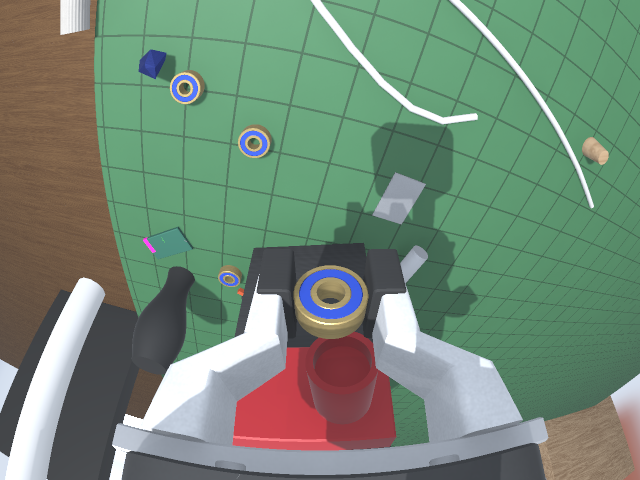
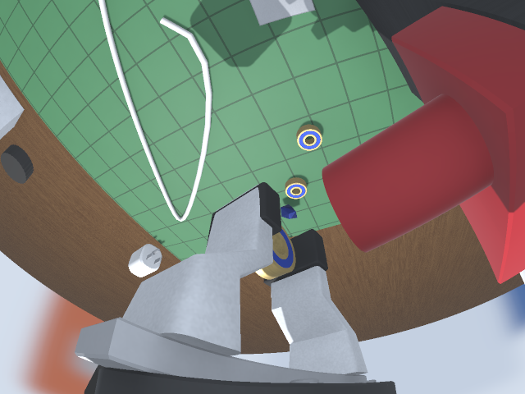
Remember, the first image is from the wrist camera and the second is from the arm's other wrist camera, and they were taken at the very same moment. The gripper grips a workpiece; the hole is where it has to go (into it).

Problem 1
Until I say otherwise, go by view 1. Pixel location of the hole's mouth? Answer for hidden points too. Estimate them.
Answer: (342, 360)
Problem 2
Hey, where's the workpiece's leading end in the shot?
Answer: (330, 308)
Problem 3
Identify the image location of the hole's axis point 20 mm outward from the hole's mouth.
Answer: (342, 330)
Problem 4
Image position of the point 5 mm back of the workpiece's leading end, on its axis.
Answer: (330, 298)
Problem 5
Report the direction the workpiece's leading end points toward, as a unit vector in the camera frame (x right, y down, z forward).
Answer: [0.00, 0.74, 0.68]
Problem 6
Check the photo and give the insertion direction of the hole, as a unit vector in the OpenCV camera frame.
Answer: [0.06, 0.76, 0.64]
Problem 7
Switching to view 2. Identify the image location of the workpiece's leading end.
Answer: (279, 244)
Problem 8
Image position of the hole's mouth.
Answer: (348, 208)
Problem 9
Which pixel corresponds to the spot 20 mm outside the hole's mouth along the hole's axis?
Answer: (291, 237)
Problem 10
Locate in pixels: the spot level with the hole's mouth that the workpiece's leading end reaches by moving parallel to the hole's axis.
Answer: (351, 207)
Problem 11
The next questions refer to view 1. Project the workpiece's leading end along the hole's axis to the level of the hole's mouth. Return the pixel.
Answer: (333, 354)
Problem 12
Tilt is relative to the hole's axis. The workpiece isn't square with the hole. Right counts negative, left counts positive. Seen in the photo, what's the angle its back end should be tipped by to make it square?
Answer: 4°
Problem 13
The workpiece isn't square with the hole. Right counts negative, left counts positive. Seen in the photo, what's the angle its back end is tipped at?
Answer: -4°
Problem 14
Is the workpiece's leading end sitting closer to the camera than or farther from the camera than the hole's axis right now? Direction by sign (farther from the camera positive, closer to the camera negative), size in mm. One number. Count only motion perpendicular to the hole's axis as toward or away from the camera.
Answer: 3
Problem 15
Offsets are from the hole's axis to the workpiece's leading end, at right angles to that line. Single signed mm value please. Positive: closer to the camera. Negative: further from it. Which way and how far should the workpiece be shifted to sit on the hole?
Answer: 3
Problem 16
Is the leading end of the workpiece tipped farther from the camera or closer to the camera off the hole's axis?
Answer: farther
